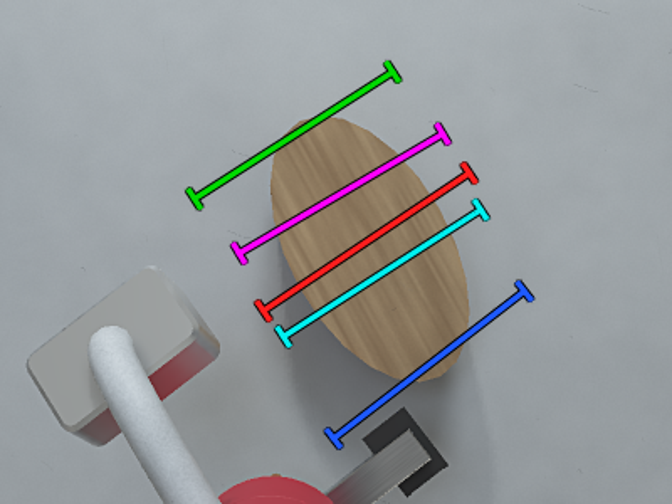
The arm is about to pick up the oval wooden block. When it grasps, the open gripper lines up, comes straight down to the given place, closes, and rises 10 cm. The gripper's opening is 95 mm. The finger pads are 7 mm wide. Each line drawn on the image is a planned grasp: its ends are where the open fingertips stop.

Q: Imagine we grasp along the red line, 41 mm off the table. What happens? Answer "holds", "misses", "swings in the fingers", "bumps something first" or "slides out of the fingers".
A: holds
